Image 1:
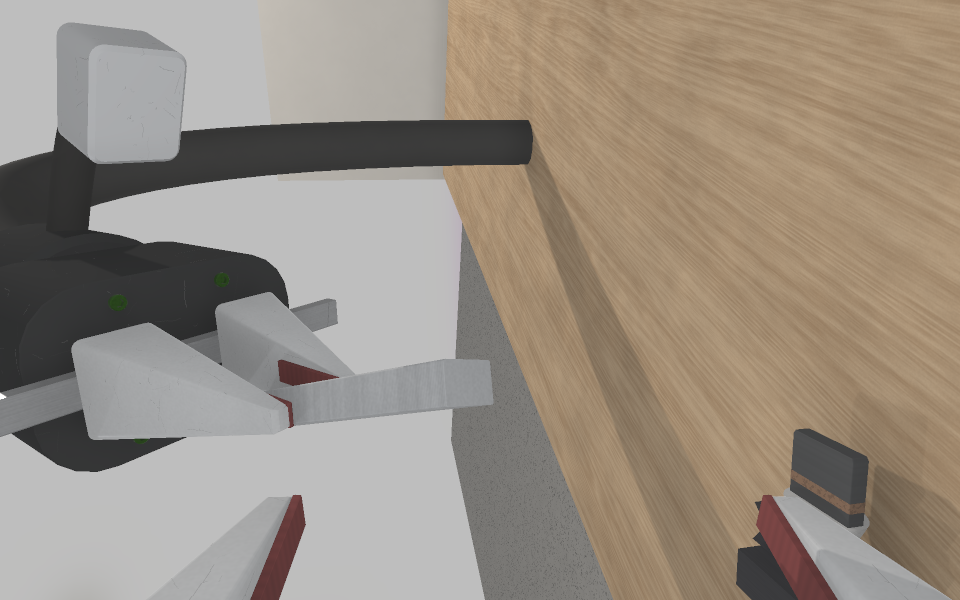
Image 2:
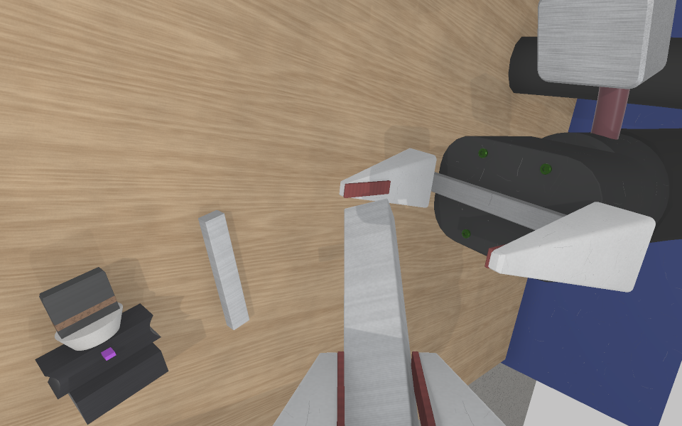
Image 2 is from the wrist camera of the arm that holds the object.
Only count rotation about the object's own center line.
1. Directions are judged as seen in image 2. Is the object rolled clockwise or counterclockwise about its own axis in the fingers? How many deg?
counterclockwise, 19 deg
